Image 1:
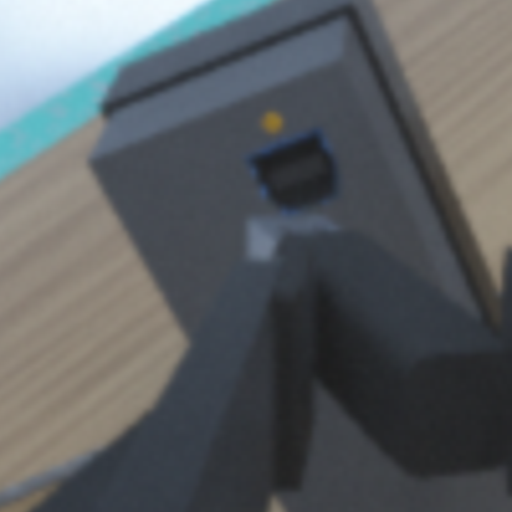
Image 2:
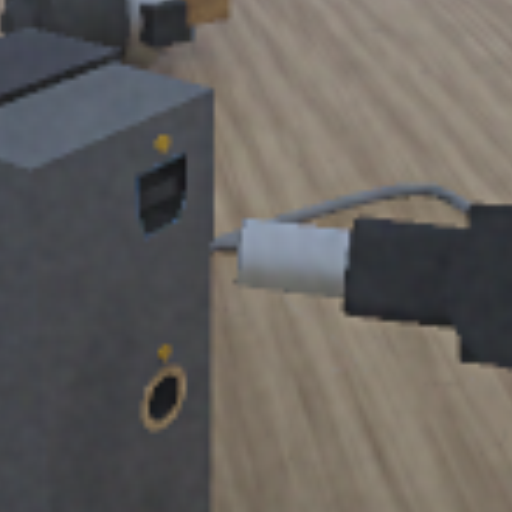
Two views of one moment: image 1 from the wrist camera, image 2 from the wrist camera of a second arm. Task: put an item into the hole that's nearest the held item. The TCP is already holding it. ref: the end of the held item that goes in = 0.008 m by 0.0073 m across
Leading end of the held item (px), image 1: (284, 250)
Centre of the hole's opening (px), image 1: (298, 174)
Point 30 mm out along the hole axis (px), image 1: (274, 299)
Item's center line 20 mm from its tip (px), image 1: (347, 308)
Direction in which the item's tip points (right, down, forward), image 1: [-0.37, -0.34, 0.87]
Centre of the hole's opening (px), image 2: (162, 196)
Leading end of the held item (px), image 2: (244, 253)
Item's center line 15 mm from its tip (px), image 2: (379, 269)
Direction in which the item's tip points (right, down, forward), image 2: [-0.98, -0.11, 0.18]
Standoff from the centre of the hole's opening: 13.0 mm
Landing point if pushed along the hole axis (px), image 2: (152, 222)
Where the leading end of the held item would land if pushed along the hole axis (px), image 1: (293, 200)
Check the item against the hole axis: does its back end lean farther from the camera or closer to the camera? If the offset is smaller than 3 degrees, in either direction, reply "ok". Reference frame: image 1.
Closer
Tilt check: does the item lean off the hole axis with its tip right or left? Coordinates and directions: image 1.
Left
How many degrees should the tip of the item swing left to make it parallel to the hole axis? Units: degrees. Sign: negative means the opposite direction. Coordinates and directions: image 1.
-20
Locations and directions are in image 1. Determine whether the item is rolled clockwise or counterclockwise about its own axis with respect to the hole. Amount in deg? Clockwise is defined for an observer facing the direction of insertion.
28 degrees clockwise
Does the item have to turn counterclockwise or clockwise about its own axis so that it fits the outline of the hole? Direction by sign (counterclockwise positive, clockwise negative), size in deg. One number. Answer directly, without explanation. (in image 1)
28
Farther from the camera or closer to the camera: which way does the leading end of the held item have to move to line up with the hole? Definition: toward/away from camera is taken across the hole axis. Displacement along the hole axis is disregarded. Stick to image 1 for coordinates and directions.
Closer
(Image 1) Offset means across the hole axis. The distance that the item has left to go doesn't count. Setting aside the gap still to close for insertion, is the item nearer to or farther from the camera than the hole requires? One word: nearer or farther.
farther
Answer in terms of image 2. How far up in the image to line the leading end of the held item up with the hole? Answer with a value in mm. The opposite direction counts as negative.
3.2
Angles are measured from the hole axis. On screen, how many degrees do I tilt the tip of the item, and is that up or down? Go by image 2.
11°, up
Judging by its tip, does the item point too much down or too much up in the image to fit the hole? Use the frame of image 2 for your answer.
down
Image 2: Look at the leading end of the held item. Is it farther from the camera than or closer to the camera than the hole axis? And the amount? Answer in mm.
0.1 mm closer
